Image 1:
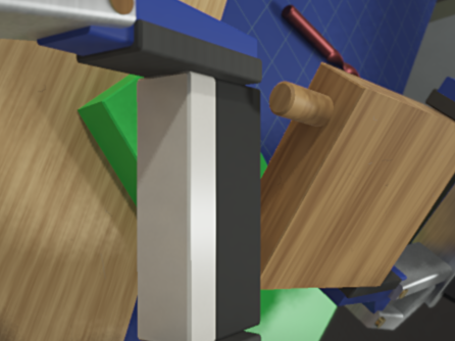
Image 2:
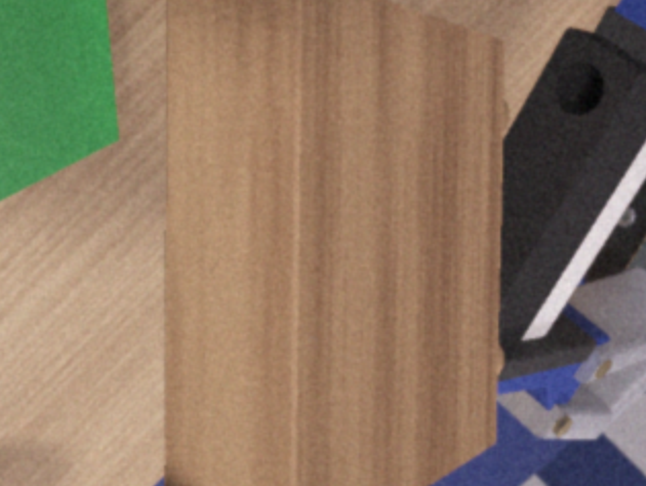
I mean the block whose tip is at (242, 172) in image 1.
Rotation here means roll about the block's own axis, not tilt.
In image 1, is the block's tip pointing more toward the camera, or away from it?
toward
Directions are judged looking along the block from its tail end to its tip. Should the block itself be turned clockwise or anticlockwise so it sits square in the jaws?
anticlockwise
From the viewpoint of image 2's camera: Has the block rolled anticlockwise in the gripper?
no
